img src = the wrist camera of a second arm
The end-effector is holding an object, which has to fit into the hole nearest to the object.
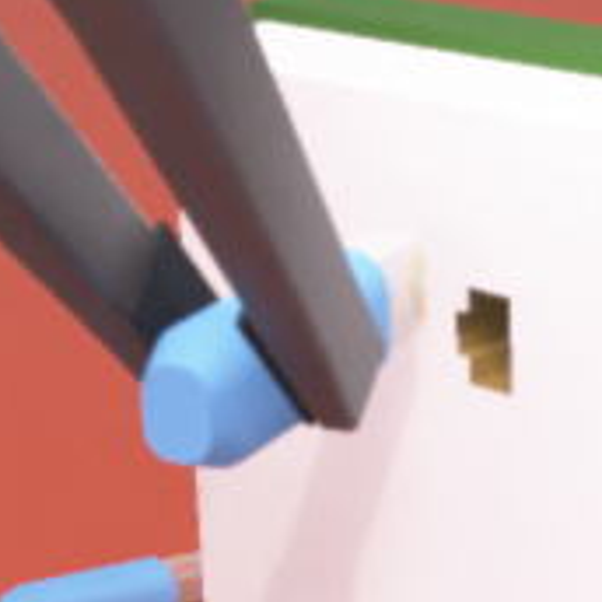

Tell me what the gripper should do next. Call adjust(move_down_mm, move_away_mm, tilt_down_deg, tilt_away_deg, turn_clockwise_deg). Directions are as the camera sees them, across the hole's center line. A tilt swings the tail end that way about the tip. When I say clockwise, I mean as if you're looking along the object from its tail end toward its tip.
adjust(10.3, -5.6, -8, 20, 0)
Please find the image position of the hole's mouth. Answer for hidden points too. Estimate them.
(490, 341)
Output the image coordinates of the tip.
(401, 277)
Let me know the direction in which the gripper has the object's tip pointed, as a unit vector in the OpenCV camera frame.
[0.47, -0.37, 0.80]
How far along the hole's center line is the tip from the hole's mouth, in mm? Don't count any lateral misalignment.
5.7 mm
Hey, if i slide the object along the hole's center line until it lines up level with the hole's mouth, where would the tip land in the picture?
(436, 267)
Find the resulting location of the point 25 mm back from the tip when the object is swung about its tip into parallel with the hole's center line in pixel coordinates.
(241, 324)
